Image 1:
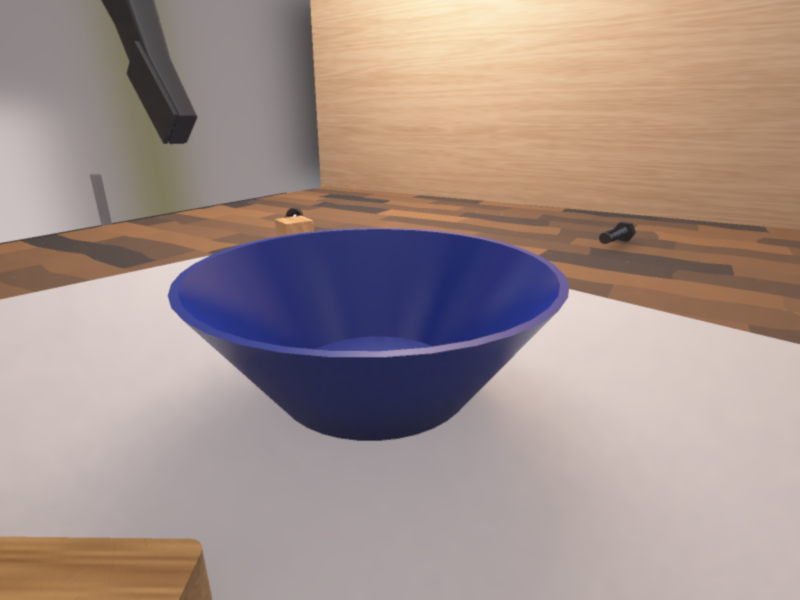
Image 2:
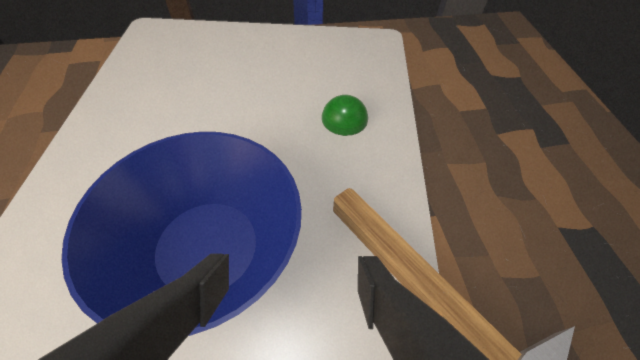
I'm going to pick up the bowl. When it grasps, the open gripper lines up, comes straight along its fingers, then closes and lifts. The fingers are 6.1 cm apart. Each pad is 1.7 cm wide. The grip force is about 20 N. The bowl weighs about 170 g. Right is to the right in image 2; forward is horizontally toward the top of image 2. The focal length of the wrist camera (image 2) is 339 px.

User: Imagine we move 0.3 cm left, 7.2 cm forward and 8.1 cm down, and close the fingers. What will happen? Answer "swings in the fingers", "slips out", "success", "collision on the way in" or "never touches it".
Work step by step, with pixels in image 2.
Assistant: Open fingertips: (260, 219) and (337, 220)
Their height above the table: 3.3 cm
Way in: clear.
The fingers overlap it by 3.8 cm from their tips.
Width at the pads: 2.4 cm
Once gripped, the pads press on it about 25° from head-on.
Weight: about 170 g
Center of mass: (199, 235)
That's more twist than the pads can resist.
Answer: swings in the fingers
